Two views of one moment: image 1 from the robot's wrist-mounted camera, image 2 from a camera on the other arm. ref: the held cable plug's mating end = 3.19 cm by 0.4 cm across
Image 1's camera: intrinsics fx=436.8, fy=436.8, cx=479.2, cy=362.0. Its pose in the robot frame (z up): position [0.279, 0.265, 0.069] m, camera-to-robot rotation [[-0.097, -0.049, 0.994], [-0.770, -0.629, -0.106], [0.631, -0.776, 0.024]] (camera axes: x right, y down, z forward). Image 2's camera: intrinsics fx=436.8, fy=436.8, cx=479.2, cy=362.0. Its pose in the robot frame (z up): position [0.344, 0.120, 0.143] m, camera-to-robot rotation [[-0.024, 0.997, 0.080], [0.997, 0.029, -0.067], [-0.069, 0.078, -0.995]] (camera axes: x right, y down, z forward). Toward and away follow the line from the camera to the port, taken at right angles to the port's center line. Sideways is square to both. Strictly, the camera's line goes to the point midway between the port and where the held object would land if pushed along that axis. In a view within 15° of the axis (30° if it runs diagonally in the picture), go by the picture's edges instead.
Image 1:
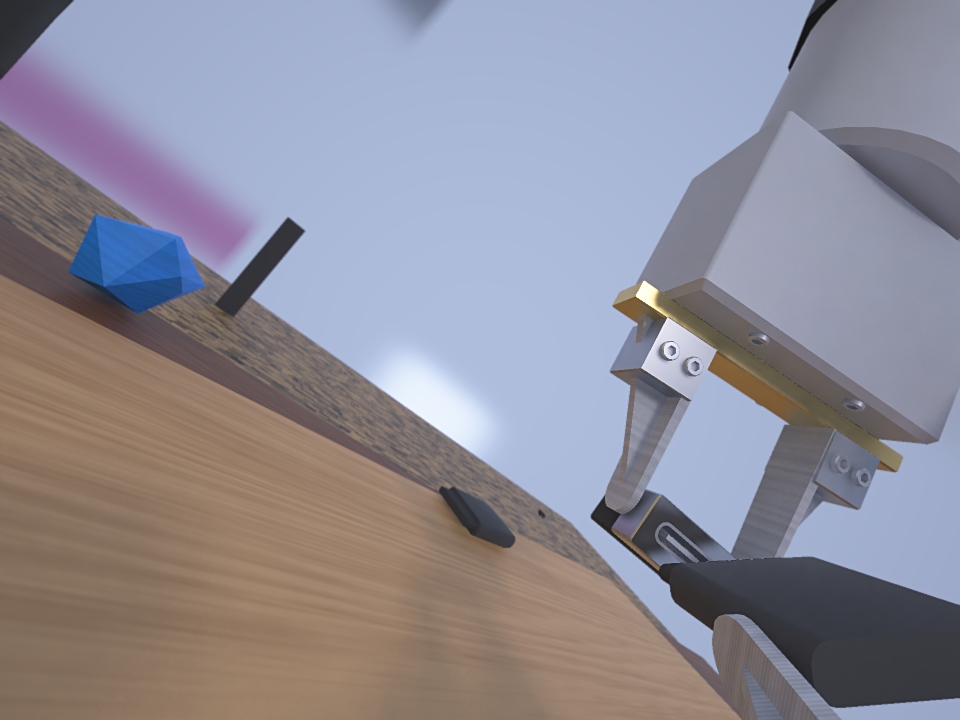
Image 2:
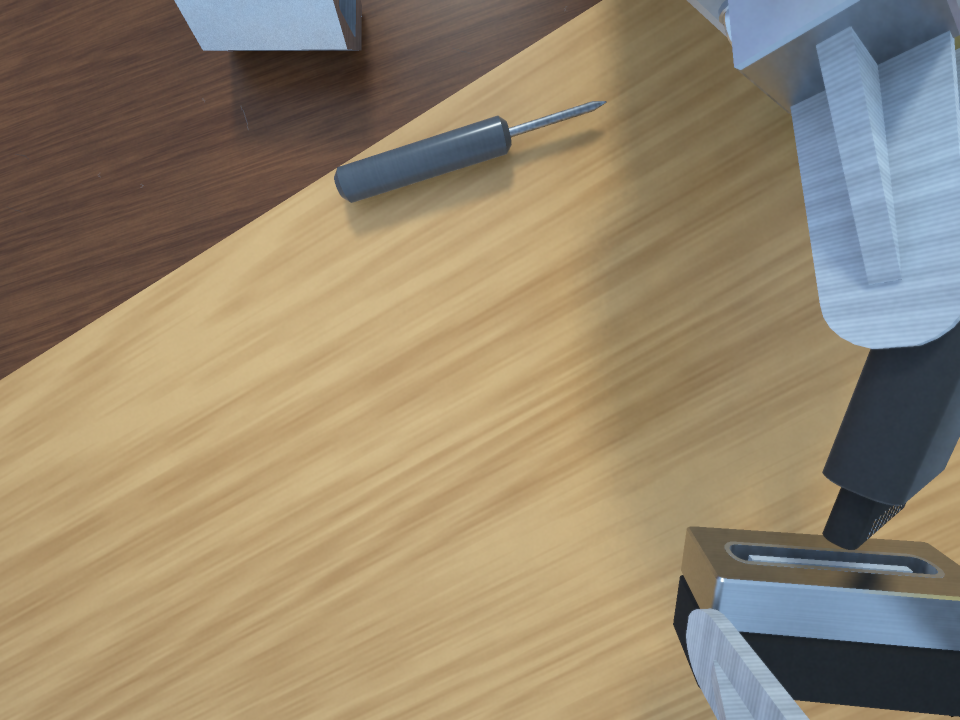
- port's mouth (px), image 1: (704, 567)
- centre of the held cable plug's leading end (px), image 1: (723, 569)
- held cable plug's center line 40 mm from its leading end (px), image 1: (893, 650)
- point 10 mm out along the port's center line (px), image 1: (734, 584)
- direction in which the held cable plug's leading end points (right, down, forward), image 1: [-0.07, 0.17, 0.98]
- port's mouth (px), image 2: (829, 558)
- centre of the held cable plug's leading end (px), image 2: (866, 520)
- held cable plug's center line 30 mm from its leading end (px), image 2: (943, 341)
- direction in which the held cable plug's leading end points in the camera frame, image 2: [-0.16, 0.96, 0.24]
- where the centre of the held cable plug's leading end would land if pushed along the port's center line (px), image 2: (855, 565)
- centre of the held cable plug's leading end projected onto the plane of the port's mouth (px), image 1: (698, 556)
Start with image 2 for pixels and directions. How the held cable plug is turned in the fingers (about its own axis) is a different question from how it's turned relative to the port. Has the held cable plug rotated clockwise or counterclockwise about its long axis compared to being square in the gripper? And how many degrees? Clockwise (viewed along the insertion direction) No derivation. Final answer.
counterclockwise, 1°
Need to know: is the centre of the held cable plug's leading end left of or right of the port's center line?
right
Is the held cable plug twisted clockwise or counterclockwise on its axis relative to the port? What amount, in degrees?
counterclockwise, 41°
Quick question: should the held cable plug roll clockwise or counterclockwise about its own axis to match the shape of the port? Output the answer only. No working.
clockwise
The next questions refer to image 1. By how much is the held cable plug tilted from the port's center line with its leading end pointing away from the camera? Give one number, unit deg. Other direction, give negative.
+9
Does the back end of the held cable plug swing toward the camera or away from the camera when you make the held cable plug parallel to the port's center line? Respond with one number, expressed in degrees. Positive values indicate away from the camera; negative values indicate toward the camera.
+9
